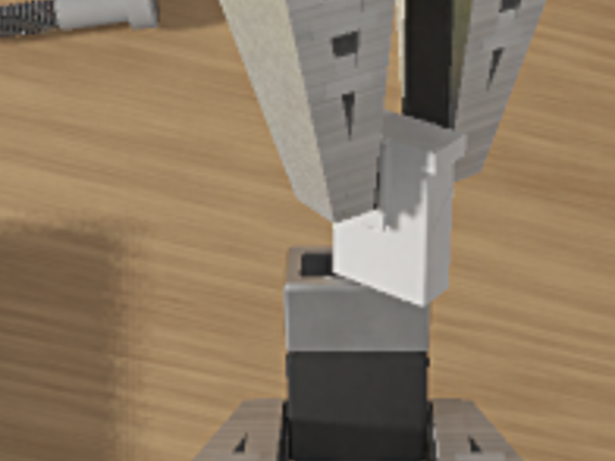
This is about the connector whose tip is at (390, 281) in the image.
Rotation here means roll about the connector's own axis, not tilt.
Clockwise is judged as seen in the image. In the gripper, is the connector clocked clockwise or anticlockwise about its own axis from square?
Anticlockwise
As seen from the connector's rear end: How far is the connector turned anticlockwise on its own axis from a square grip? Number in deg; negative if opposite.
17.7
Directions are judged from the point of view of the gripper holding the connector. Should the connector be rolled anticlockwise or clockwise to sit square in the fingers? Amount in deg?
Clockwise, 17.7 degrees
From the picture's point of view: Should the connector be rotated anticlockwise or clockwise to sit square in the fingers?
Clockwise
